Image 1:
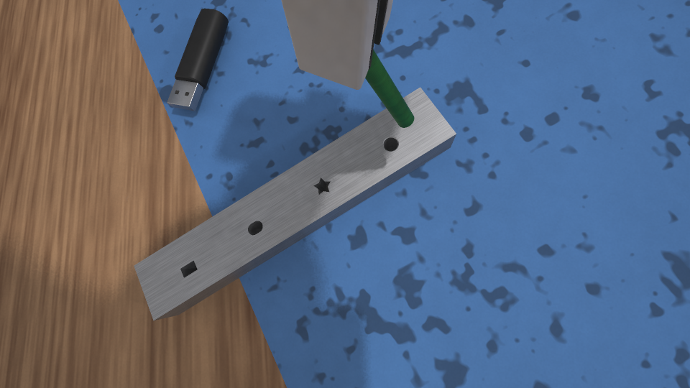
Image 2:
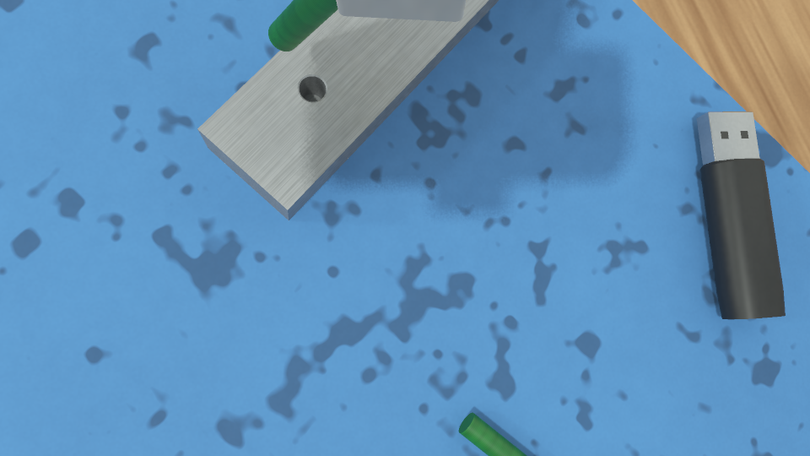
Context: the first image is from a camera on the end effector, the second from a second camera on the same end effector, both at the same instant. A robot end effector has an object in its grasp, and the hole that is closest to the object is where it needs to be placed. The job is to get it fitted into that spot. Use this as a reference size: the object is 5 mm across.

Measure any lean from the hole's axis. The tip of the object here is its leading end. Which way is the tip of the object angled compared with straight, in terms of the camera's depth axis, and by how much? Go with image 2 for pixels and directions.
Away from the camera, 2°
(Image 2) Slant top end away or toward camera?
away
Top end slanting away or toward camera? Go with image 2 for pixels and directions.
toward
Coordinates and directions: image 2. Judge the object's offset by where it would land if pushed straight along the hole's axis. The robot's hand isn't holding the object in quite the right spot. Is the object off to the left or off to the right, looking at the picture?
It's off to the left.
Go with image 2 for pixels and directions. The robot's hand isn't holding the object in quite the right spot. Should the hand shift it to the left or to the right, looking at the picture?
It should shift it to the right.
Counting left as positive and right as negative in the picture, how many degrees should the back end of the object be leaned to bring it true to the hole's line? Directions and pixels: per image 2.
22°
